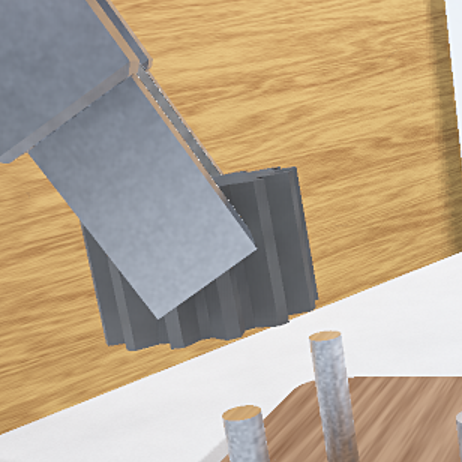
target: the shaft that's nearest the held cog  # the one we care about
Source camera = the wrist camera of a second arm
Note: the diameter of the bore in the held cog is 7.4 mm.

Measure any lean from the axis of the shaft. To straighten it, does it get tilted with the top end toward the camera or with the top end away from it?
Top toward
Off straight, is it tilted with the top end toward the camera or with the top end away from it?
Top away
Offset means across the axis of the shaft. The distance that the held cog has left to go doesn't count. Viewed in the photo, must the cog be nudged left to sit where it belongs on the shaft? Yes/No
No
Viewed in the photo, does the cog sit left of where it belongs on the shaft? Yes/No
Yes
